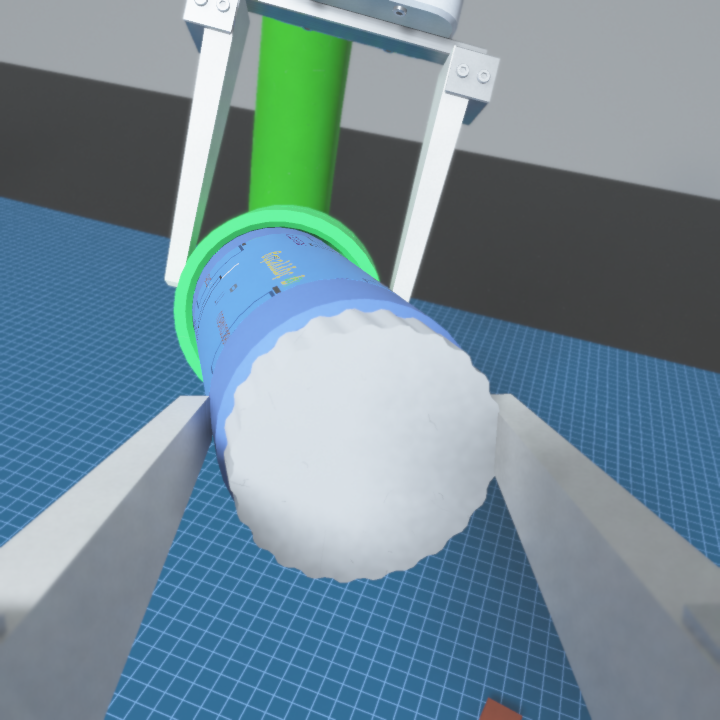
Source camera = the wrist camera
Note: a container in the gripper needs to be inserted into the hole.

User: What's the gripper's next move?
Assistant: Swing the container's tail end 14.3° to the left and 3.0° toward the top of the picture, pivoting on its leading end. Move the container 4.9 mm toward the bottom of the picture. Then guide it straight in.
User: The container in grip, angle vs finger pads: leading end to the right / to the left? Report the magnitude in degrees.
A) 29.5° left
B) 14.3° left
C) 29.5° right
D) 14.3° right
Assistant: B
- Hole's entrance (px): (280, 317)
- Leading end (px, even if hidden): (275, 309)
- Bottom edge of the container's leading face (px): (277, 380)
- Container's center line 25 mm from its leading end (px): (287, 327)
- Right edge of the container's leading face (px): (349, 304)
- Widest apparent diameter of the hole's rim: 179 px
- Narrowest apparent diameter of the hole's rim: 172 px
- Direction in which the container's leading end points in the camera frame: [-0.27, -0.31, 0.91]
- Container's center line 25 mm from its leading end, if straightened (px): (268, 324)
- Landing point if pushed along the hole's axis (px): (278, 304)
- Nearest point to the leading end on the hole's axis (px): (278, 322)
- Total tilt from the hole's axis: 14.7°
